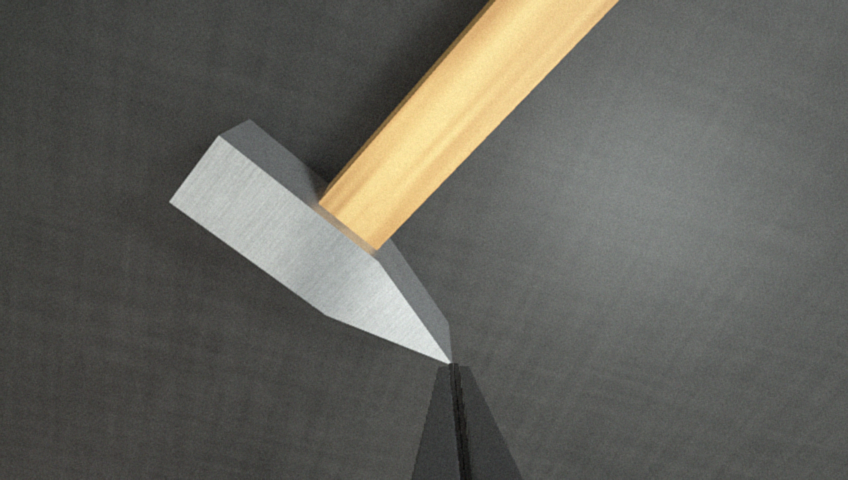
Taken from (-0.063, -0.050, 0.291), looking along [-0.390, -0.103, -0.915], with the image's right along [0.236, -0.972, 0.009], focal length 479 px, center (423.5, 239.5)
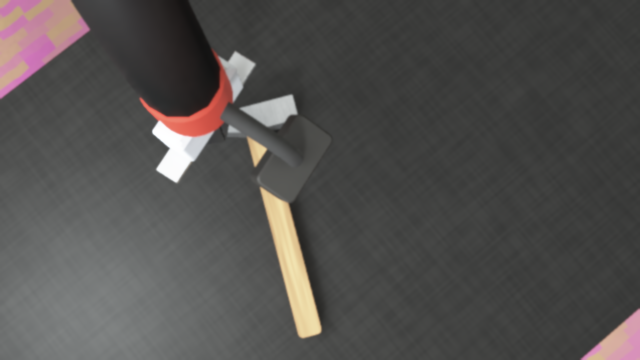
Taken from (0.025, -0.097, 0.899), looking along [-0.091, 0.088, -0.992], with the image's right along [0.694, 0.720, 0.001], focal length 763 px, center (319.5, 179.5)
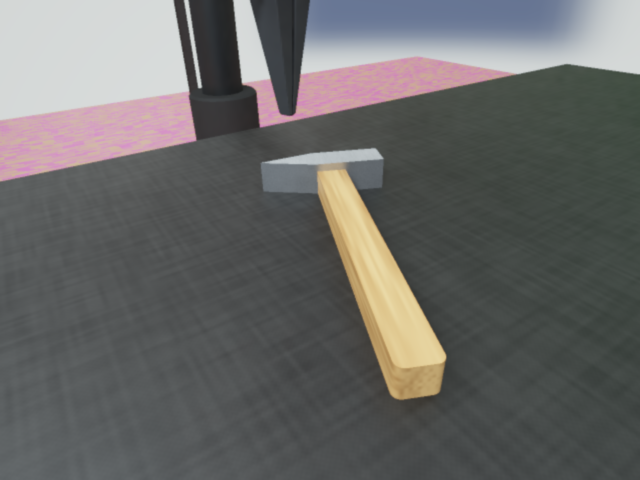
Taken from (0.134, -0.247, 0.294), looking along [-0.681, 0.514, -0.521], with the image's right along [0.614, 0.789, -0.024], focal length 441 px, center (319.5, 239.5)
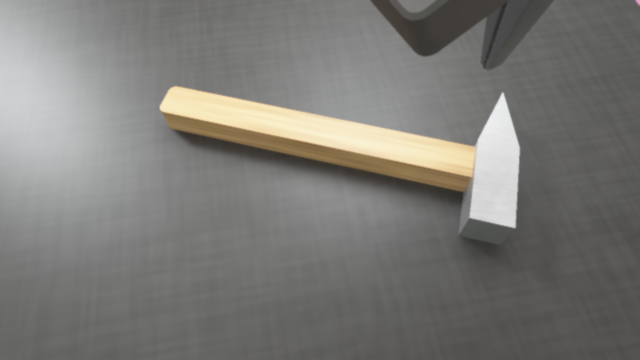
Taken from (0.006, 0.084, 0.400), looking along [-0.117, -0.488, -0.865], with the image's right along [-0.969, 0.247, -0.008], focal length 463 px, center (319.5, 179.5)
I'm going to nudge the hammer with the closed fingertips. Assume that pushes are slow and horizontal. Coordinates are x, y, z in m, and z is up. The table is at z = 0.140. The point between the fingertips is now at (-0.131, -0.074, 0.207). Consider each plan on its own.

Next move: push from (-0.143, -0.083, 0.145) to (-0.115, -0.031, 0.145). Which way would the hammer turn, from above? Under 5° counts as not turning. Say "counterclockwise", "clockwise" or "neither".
neither

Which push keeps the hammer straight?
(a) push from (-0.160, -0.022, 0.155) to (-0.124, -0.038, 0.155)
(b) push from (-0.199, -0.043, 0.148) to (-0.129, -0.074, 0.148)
(a)

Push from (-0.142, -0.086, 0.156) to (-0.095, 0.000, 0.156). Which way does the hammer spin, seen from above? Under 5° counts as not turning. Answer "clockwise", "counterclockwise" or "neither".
counterclockwise

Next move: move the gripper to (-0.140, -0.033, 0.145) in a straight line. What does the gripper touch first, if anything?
The hammer

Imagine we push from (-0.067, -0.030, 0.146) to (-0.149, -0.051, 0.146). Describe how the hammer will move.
It slides, and turns clockwise by about 45° (seen from above).

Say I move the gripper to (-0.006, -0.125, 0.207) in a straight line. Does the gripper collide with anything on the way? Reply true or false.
false

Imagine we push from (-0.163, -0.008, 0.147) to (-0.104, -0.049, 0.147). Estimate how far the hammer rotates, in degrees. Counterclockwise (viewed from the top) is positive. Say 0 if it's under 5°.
0

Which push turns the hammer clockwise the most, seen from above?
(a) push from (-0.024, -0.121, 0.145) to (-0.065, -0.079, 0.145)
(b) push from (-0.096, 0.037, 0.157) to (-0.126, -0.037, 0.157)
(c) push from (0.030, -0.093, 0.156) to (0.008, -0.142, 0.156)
(c)

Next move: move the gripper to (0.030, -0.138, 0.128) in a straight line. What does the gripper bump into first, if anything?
The hammer
